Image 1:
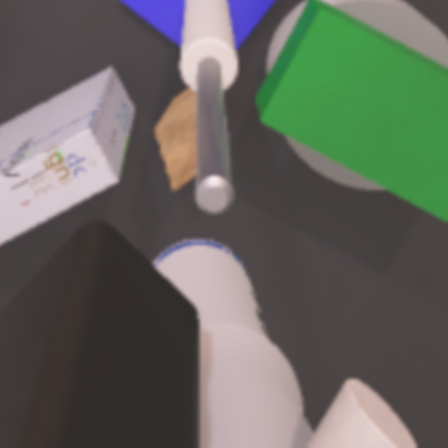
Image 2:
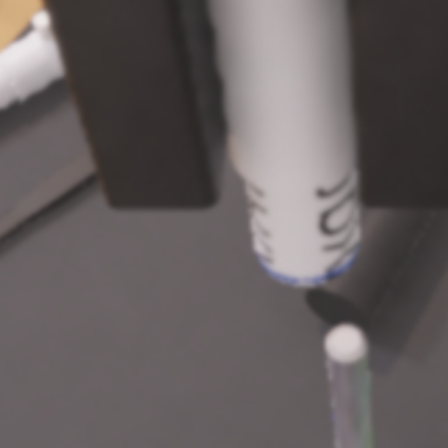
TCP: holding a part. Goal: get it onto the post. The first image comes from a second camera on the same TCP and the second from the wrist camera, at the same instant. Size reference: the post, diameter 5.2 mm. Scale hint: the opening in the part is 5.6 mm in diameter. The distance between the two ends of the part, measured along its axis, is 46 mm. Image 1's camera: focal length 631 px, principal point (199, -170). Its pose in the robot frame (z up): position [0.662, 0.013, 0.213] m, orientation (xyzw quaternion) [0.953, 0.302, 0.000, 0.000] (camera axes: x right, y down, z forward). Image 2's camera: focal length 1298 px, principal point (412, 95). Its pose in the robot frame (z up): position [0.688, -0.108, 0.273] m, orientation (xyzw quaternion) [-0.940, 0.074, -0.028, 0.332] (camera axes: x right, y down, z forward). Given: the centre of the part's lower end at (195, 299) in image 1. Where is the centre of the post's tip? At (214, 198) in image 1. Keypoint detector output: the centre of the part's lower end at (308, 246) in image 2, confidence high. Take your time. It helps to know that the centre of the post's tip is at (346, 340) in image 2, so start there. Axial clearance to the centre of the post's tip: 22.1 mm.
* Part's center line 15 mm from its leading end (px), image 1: (213, 410)
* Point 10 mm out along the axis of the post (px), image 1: (216, 246)
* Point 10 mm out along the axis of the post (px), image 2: (343, 300)
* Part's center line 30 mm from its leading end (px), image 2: (285, 43)
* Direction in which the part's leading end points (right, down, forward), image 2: [0.02, 0.75, 0.66]
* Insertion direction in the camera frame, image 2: [0.00, 0.63, 0.78]
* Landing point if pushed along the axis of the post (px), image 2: (318, 339)
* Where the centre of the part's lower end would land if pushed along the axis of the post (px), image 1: (196, 180)

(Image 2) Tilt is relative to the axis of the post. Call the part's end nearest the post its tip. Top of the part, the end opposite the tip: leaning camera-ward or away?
Away

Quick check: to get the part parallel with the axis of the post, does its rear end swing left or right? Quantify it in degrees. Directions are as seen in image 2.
Right, 0.3 degrees

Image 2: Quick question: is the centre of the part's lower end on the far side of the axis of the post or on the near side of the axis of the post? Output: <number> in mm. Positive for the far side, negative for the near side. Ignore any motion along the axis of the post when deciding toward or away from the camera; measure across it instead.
+0.5

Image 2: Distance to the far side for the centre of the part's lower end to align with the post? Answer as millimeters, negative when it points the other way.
-0.5
